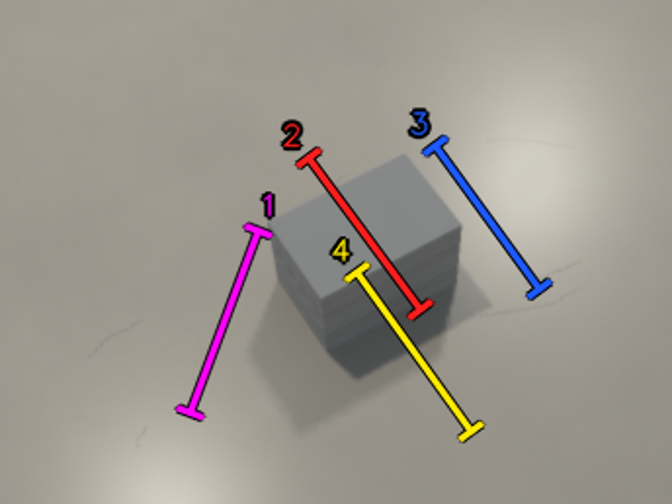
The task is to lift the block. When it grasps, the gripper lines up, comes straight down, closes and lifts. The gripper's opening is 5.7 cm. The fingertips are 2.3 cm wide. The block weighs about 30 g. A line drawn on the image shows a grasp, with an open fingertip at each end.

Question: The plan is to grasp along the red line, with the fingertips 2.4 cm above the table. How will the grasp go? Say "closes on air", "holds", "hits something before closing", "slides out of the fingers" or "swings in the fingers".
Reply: holds
